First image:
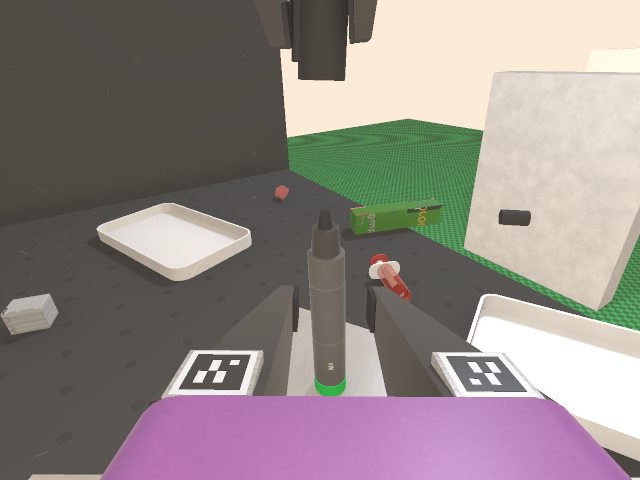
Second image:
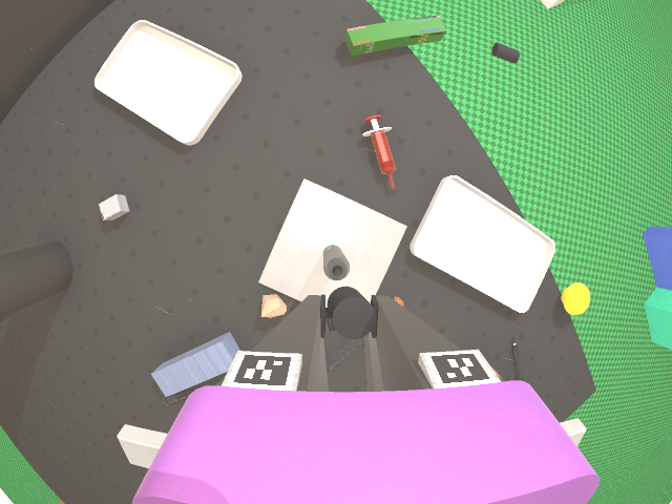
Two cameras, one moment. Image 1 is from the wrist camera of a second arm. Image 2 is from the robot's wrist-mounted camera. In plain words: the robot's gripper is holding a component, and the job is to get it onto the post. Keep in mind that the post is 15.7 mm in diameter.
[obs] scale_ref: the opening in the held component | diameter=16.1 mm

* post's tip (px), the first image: (324, 209)
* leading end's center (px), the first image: (321, 80)
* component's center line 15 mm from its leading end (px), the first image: (322, 38)
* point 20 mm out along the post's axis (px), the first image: (323, 171)
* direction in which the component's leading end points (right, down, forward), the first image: [-0.02, 0.91, 0.42]
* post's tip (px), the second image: (338, 272)
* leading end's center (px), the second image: (345, 304)
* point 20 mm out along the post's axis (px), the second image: (339, 277)
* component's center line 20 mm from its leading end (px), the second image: (350, 312)
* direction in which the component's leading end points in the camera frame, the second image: [-0.10, -0.04, 0.99]
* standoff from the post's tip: 6.09 cm
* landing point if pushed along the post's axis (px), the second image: (339, 283)
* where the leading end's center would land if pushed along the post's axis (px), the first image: (325, 215)
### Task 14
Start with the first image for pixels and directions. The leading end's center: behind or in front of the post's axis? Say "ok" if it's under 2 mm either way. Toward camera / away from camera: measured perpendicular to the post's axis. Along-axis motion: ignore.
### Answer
in front
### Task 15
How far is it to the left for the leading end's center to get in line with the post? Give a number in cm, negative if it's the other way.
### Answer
0.05
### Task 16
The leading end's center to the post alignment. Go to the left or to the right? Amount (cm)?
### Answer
0.05 cm left
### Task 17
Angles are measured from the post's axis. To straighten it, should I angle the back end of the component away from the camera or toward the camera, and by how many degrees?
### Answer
Toward the camera, 3 degrees
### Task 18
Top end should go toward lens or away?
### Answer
toward
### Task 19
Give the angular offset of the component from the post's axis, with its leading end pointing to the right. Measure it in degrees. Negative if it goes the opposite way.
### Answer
-3
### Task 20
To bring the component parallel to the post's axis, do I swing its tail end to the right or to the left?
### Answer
left
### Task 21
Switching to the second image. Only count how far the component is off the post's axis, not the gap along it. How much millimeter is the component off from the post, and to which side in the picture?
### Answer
1.0 mm to the right
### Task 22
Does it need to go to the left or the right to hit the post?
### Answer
left
